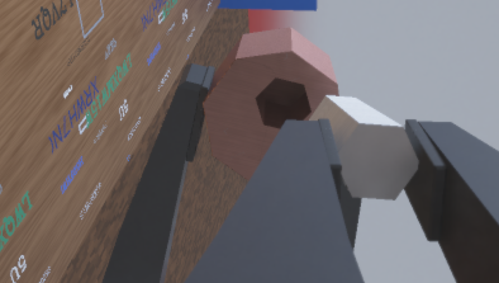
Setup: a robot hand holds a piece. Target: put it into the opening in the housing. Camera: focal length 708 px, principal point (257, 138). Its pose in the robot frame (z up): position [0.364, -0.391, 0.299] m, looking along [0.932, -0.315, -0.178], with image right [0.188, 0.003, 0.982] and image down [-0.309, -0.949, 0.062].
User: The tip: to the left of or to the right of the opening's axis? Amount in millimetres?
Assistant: 14.9 mm right

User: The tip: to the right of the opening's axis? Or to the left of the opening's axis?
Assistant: right

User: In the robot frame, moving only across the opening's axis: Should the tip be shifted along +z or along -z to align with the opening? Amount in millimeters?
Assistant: 15.3 mm -z

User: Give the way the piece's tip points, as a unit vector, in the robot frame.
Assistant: [0.97, -0.18, -0.19]

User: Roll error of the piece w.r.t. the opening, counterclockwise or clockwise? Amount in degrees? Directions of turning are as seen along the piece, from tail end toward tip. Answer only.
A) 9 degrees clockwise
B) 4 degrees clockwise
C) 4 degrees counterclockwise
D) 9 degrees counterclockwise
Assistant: D

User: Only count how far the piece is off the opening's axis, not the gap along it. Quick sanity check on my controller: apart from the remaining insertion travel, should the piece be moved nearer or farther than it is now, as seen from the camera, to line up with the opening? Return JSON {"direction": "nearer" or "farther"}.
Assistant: {"direction": "nearer"}

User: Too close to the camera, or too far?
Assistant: Too far.

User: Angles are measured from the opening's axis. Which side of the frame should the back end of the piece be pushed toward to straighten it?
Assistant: Left

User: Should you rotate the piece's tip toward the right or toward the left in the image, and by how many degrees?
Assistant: Toward the right, 3°

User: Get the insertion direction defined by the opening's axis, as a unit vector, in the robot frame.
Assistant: [0.99, 0.00, -0.15]

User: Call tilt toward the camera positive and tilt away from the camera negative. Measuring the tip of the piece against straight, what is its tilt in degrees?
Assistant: -10°

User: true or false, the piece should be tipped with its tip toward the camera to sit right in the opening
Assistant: true

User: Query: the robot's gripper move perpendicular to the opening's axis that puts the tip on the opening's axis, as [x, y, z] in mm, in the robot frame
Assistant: [-2.4, 2.5, -15.3]
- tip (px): (338, 121)
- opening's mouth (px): (283, 104)
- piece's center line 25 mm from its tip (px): (349, 133)
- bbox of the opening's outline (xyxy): [256, 78, 310, 130]
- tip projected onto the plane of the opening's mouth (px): (336, 113)
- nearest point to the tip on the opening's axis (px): (283, 112)
